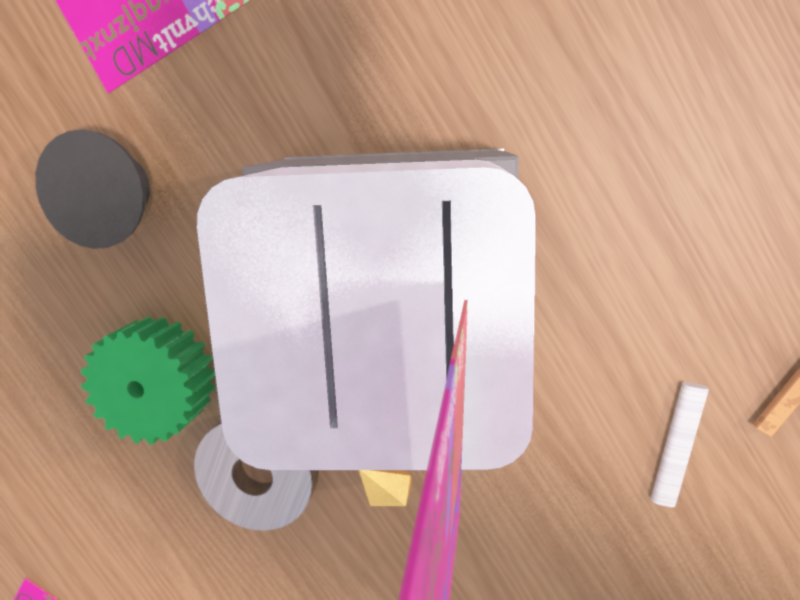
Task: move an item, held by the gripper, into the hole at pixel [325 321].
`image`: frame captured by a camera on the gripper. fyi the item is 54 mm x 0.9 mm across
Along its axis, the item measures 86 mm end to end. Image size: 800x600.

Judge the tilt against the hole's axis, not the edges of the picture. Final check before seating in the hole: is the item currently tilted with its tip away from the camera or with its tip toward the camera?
It is tilted with its tip 5° toward the camera.
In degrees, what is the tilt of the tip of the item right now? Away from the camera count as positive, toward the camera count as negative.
-5°
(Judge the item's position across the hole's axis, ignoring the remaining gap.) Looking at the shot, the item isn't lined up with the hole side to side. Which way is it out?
Right
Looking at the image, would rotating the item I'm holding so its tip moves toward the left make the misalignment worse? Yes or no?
No
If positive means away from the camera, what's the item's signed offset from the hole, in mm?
+9.9 mm
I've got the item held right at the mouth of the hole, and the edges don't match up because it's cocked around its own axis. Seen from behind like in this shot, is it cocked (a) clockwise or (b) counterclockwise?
a
